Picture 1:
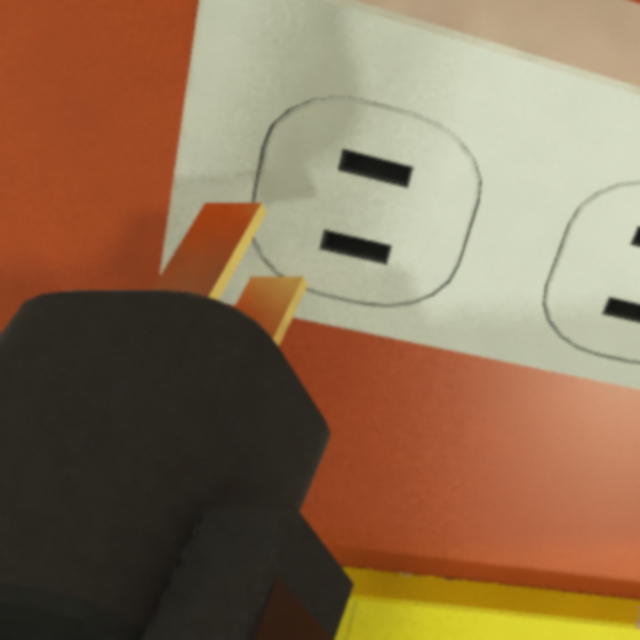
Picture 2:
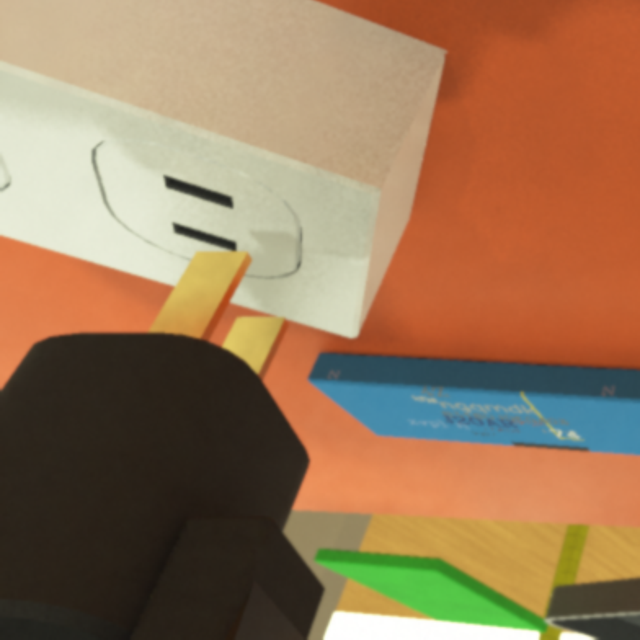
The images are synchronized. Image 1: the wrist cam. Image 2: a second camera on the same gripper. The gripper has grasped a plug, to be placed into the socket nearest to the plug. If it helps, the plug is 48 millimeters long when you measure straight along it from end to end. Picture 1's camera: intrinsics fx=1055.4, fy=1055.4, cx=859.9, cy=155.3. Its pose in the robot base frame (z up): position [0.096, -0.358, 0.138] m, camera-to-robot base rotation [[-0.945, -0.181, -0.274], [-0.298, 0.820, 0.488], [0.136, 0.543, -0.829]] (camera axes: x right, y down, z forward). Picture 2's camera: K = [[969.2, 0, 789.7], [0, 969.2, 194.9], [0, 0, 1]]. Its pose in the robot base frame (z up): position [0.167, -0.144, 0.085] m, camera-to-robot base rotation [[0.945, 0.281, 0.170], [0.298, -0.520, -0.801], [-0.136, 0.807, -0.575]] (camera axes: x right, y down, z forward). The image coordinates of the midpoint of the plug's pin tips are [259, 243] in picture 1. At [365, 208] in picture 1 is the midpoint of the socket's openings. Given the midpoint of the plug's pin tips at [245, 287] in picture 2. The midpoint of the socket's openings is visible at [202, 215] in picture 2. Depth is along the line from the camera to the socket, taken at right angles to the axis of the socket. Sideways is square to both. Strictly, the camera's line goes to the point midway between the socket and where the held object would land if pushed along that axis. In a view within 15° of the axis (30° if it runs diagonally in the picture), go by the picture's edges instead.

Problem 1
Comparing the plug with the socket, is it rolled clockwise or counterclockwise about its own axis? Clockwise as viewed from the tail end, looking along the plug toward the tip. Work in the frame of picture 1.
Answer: Counterclockwise
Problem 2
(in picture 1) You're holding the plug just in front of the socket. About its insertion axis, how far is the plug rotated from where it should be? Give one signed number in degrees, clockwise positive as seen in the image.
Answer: -25.0°
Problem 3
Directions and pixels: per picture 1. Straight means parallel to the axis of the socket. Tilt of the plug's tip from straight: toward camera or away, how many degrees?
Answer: Toward, 13.2°
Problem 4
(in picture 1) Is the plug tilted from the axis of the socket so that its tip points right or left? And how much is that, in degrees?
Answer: 0.5 deg right
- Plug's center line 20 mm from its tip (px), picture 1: [179, 390]
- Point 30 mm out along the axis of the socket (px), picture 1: [290, 382]
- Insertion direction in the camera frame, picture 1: [-0.14, -0.54, 0.83]
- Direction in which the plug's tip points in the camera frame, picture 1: [0.00, -0.69, 0.72]
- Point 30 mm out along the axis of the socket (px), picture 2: [74, 431]
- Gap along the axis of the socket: 8.4 mm
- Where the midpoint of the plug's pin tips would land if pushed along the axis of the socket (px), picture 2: [275, 232]
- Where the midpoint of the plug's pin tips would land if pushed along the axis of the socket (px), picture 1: [283, 200]
